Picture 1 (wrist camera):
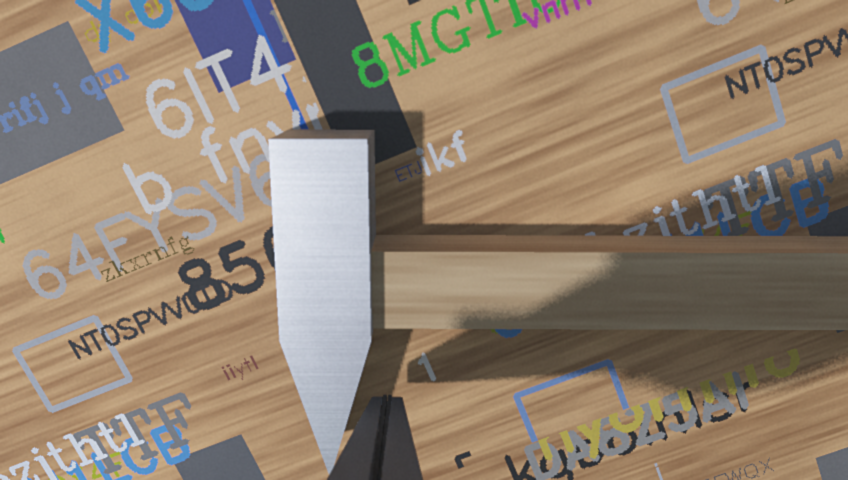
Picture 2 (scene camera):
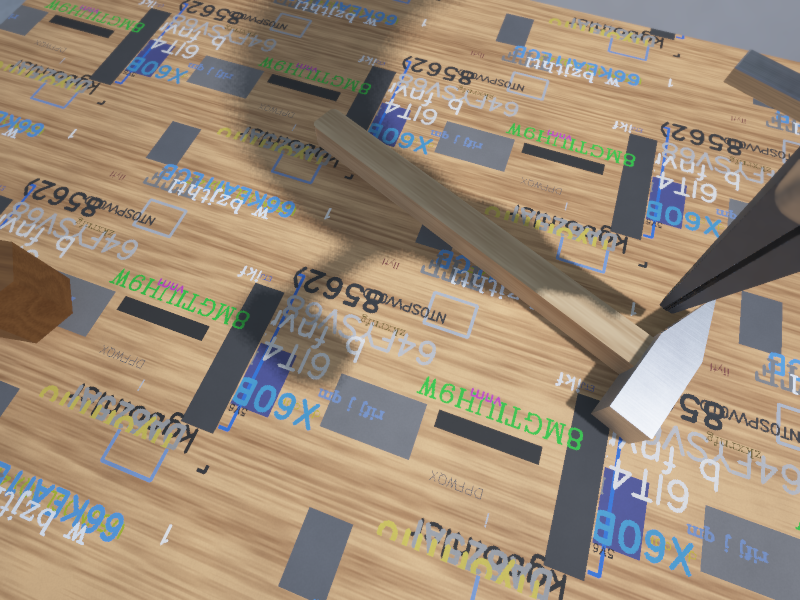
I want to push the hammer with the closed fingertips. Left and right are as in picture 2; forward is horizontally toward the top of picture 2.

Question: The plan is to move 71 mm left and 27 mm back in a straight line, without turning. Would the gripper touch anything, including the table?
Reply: Yes
